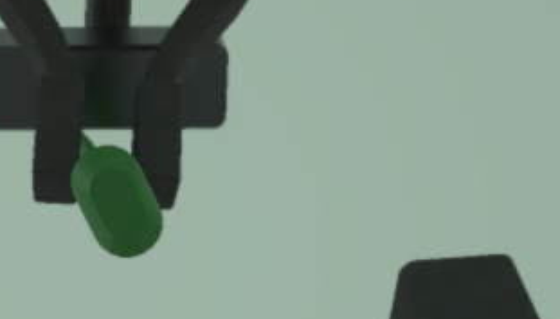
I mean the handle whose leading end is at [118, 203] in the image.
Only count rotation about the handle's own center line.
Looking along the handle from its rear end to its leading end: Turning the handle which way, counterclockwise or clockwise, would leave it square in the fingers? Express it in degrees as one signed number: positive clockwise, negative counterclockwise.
-30
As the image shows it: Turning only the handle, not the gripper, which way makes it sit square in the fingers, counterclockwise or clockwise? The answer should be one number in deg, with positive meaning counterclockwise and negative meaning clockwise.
-30
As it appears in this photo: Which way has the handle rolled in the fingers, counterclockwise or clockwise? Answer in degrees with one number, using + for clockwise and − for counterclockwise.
-30
